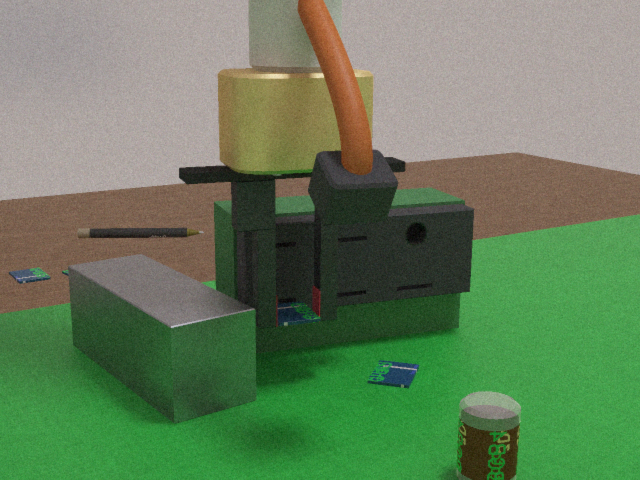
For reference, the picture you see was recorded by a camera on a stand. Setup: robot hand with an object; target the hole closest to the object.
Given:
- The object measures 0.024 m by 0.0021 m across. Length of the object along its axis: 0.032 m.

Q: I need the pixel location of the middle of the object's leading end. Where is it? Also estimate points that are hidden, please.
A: [282, 304]
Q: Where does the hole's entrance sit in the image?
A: [276, 301]
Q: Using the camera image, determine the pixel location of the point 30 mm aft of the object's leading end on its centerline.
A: [299, 321]
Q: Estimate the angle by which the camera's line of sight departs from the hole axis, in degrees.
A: 24.9°
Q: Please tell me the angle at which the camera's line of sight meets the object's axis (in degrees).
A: 25.3°
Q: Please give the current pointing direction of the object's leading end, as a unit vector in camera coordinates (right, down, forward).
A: [-0.35, -0.24, 0.91]
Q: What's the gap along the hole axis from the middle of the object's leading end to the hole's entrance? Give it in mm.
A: 11 mm
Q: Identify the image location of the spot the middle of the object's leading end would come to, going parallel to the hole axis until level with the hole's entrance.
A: [276, 299]
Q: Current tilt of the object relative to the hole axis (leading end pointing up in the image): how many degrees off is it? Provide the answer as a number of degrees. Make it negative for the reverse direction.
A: 0.0
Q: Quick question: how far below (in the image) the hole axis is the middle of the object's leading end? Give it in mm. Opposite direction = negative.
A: -1
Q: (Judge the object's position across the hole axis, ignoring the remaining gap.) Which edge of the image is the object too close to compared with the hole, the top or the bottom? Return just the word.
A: top
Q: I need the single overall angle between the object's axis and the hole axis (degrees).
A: 0.0°
